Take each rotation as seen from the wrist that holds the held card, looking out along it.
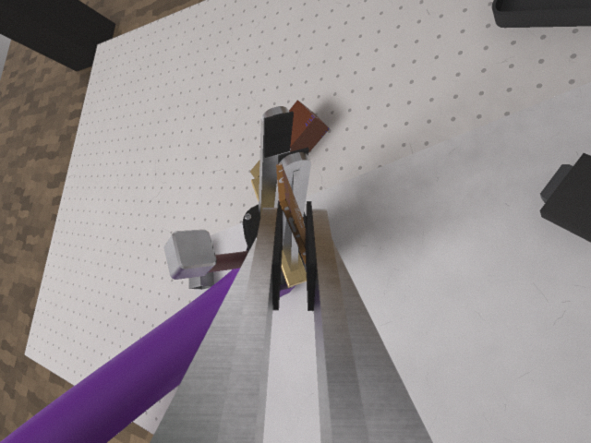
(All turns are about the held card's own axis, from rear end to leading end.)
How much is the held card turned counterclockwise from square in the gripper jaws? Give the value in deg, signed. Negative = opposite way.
+21
